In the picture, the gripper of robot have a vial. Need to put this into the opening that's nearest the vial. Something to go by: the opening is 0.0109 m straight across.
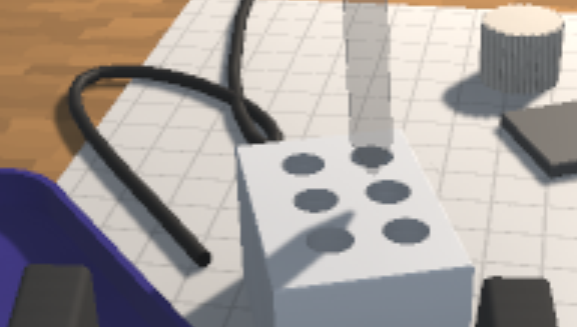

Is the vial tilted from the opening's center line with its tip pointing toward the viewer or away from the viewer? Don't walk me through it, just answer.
away
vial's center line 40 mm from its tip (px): (365, 17)
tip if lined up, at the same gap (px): (388, 167)
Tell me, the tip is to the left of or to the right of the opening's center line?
left
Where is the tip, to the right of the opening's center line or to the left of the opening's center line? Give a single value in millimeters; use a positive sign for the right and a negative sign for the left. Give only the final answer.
-4
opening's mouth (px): (388, 191)
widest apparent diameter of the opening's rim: 46 px
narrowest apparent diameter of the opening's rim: 24 px
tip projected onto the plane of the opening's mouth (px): (372, 196)
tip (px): (372, 171)
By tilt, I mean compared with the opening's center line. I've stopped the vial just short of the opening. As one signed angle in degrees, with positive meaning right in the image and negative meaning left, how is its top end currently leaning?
-2°
